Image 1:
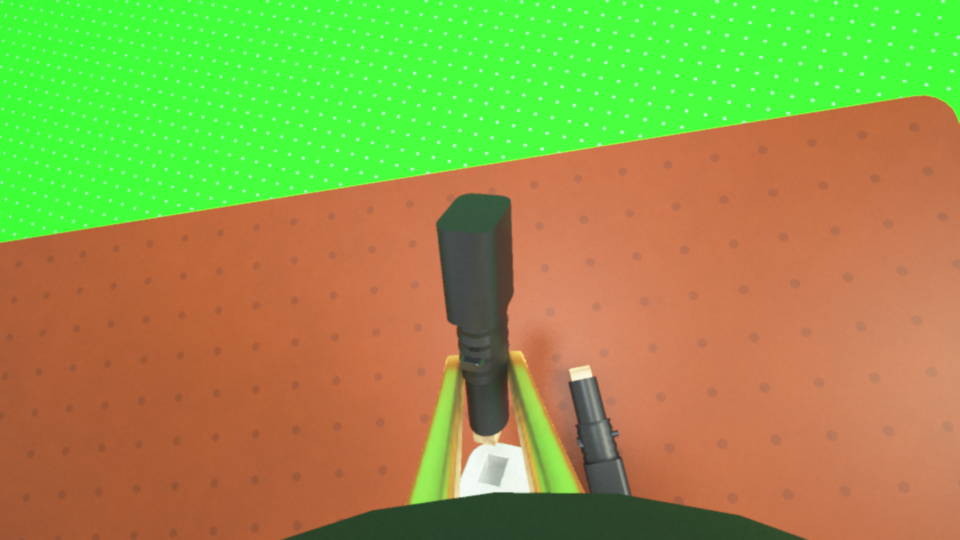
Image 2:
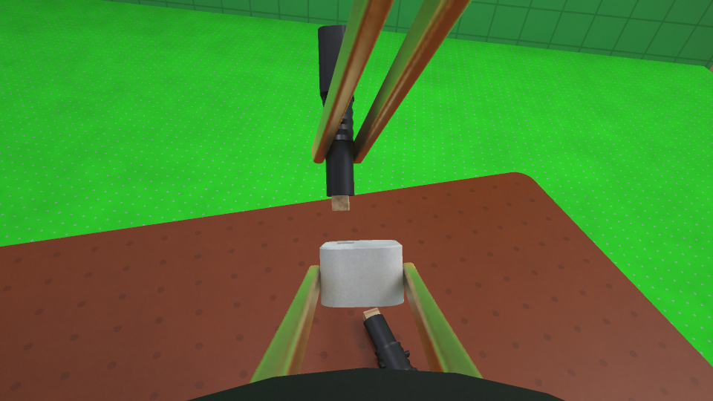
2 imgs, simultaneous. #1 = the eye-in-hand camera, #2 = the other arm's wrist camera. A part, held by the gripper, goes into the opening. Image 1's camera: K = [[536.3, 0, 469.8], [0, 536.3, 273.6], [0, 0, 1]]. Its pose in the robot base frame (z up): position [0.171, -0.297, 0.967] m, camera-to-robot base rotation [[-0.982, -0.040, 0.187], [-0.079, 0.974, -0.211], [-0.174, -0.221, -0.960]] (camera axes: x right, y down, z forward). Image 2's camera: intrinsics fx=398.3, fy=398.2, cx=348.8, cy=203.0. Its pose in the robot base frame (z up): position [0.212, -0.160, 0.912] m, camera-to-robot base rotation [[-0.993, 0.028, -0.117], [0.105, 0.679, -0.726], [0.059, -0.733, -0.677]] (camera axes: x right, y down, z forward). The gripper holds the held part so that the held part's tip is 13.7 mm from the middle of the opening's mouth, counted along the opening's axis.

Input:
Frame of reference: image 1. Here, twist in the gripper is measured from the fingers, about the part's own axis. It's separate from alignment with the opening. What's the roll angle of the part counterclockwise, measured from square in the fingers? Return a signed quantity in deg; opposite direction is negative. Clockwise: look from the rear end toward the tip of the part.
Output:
-21
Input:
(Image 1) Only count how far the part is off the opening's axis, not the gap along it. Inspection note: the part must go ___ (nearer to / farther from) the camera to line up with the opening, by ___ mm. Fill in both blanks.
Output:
Nearer to, 4 mm
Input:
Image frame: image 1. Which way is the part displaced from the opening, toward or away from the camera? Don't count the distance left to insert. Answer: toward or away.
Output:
away
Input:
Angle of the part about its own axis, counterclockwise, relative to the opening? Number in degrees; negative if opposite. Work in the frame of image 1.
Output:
-1
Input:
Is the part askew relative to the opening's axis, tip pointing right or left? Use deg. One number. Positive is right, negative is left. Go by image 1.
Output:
0
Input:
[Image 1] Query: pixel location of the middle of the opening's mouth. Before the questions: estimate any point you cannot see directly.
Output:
[493, 468]
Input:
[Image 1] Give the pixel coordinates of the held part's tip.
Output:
[490, 431]
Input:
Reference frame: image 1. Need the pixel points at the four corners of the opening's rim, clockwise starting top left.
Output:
[487, 452], [508, 457], [499, 485], [477, 480]
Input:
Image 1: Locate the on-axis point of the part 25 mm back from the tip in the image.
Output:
[486, 372]
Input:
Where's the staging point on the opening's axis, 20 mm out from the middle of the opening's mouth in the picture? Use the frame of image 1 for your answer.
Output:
[490, 426]
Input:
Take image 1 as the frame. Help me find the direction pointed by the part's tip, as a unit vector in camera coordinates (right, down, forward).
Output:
[0.07, 0.84, 0.54]
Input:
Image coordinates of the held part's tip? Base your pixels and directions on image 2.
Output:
[341, 210]
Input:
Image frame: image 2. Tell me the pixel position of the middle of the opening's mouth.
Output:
[344, 242]
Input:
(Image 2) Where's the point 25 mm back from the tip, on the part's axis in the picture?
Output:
[339, 153]
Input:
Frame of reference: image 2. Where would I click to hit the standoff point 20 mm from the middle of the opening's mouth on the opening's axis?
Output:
[343, 195]
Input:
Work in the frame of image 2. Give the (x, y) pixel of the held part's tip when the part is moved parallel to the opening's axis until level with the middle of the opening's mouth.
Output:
[341, 242]
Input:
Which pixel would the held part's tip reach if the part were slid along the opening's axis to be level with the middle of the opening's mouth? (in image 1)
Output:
[492, 459]
